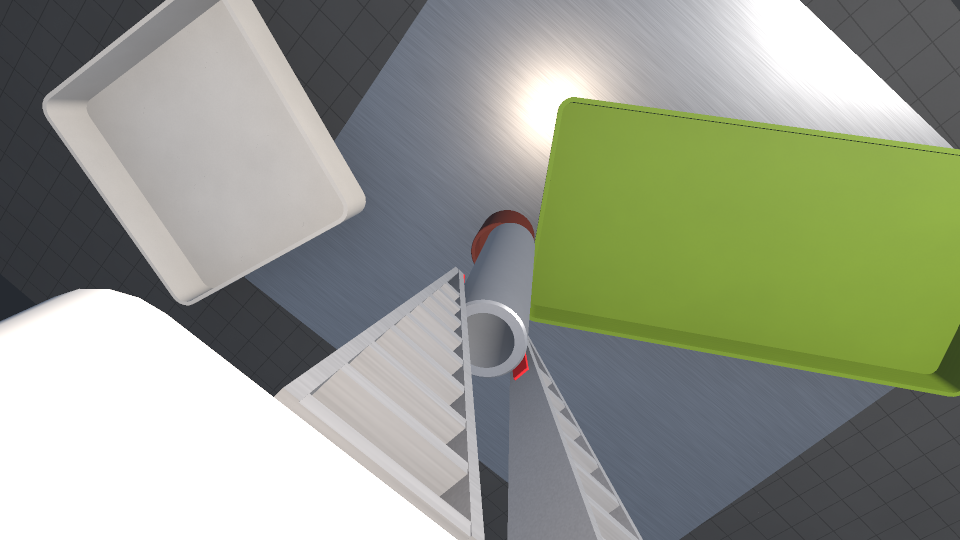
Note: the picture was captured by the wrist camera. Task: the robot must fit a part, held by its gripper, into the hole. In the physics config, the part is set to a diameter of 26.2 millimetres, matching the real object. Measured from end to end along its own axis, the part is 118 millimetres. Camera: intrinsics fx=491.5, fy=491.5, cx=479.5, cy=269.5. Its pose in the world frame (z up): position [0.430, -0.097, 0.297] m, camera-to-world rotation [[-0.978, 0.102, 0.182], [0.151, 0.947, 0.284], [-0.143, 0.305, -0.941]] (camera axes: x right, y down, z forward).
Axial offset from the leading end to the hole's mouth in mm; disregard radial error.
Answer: 6.9 mm
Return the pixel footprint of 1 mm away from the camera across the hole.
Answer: 1.7
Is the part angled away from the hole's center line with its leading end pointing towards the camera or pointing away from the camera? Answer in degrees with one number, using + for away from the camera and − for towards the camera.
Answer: 1
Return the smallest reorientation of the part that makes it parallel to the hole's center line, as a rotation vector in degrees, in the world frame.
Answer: [-1, 1, 0]
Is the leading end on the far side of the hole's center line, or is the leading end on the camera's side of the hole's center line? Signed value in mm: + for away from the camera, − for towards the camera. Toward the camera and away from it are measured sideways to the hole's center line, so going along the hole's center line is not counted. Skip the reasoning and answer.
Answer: -6.9
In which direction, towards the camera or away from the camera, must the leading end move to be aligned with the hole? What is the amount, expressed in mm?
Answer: 6.9 mm away
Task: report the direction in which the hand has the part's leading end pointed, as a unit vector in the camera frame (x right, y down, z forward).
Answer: [0.13, -0.29, 0.95]
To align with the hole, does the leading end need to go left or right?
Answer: left
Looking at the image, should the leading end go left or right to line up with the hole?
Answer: left
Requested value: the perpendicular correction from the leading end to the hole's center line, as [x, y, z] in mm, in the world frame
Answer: [6.3, 4.6, 0.0]
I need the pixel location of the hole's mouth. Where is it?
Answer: (501, 252)
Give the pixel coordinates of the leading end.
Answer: (510, 246)
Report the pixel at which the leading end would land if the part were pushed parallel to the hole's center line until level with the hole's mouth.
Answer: (511, 243)
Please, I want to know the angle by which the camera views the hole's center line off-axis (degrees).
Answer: 17
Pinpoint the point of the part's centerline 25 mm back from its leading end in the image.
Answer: (506, 259)
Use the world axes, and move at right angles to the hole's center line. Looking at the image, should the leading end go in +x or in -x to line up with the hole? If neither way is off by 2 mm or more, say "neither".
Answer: +x
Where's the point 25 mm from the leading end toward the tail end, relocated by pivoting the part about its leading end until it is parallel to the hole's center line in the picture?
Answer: (505, 260)
